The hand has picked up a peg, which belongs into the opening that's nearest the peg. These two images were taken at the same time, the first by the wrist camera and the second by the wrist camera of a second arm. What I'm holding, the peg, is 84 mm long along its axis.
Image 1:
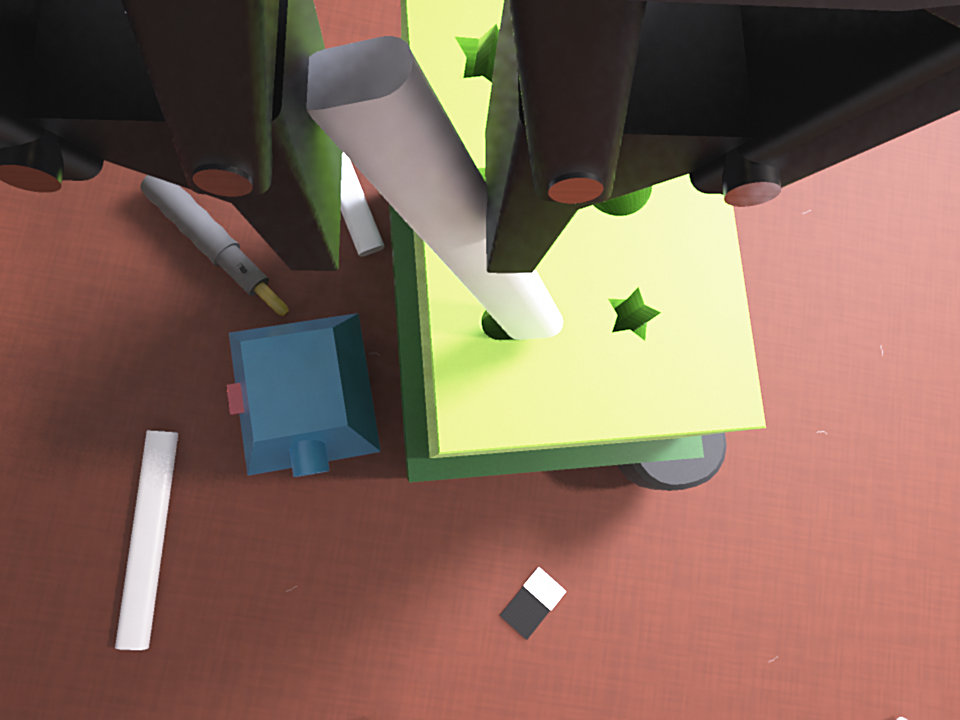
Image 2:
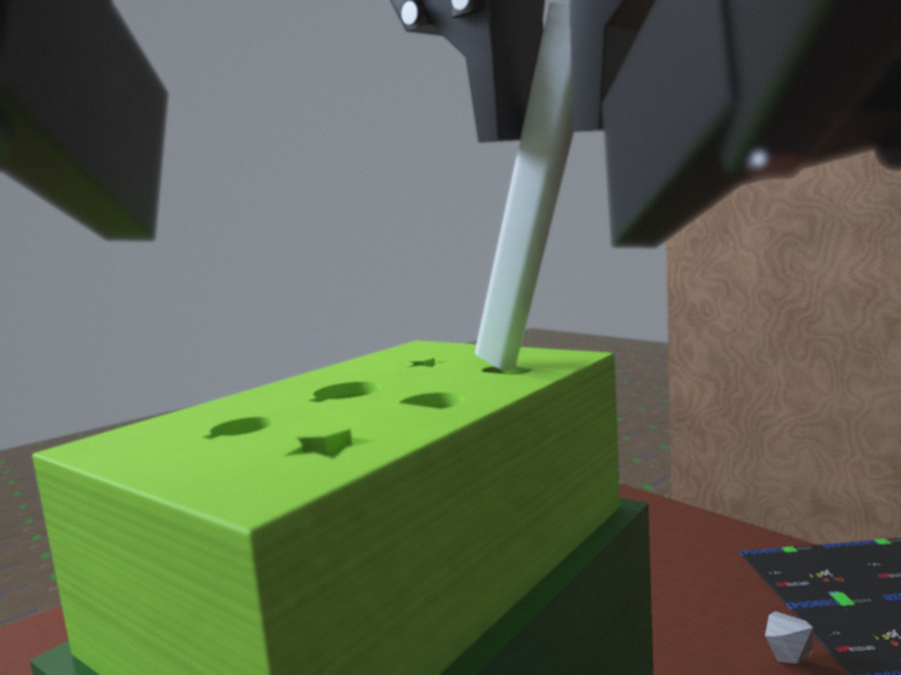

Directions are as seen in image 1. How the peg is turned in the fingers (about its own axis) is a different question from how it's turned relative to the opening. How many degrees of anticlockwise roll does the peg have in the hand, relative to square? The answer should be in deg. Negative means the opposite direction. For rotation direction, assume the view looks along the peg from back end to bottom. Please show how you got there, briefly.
Across its bottom, its midline runs from (506, 326) to (562, 321)
Square in the fingers, that would run from (506, 326) to (562, 321)
So it's rolled about 0°
So: 0
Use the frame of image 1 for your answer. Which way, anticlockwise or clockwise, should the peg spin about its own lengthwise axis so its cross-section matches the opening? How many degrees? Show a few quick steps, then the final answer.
Across its bottom, its midline runs from (506, 326) to (562, 321)
Matched to the opening, that would run from (506, 328) to (561, 319)
So it's rolled about 4° clockwise
So: 4° anticlockwise
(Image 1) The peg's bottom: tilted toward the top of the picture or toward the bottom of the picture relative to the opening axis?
down
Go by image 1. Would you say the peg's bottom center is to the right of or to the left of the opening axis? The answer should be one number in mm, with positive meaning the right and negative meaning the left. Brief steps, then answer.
Bottom at (533, 324), opening at (512, 321)
Gap along the axis ≈ 2.4 mm
Pushed straight in, it lands at (531, 326)
Its miss has a component of 19.2 px to the right
Scale that way ≈ 4.61 px/mm
Offset = 19.2 / 4.61 = 4.2 mm
So: 4.2
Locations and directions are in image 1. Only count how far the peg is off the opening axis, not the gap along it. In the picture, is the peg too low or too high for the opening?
It's too low in the picture.
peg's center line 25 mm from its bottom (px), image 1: (505, 285)
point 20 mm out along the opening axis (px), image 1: (529, 297)
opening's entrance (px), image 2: (506, 370)
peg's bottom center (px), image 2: (495, 358)
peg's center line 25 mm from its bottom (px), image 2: (515, 271)
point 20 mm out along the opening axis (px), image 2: (501, 293)
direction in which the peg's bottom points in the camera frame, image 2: [-0.17, 0.87, 0.46]
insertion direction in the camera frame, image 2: [0.08, 0.98, 0.18]
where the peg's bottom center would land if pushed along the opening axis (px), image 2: (496, 367)
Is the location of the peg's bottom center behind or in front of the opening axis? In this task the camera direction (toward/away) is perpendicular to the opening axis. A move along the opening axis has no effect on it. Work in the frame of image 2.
behind
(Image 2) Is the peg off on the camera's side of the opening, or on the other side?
the other side
